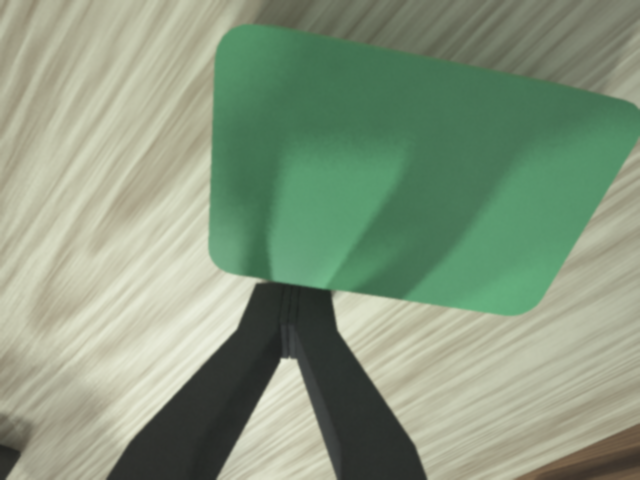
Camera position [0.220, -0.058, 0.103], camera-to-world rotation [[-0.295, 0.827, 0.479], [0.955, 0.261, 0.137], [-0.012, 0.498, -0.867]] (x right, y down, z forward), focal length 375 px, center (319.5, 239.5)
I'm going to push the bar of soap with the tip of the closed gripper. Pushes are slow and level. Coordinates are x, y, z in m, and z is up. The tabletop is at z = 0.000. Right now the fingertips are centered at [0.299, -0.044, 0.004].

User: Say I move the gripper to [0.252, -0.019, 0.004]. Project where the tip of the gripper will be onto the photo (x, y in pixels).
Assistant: [420, 195]

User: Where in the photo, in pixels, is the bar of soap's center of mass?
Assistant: [395, 178]

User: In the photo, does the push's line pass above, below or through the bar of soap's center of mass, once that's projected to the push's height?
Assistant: Below it

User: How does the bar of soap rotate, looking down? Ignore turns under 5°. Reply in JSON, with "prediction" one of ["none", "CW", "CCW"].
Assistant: {"prediction": "CCW"}
